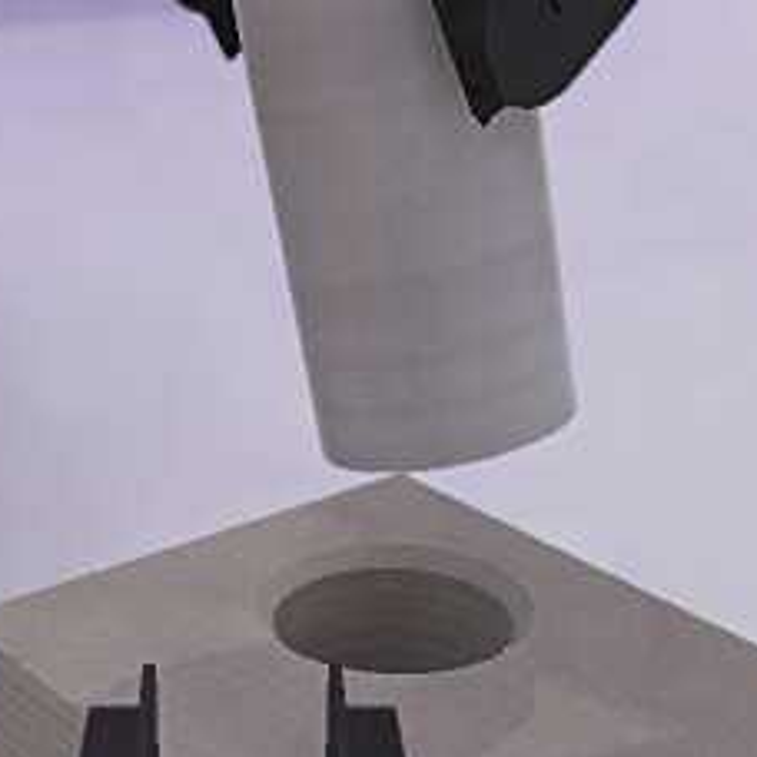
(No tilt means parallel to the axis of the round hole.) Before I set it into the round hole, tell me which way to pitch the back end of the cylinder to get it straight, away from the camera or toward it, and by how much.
Toward the camera by 4.5°

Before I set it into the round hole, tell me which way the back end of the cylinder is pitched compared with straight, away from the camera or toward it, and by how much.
Away from the camera by 4.5°

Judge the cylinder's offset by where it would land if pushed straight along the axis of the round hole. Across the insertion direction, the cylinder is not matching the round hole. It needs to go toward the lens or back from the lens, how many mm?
Back from the lens, 3.4 mm.

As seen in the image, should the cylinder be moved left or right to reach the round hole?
Left

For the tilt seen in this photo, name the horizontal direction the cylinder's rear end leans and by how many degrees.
Left, 12.1°
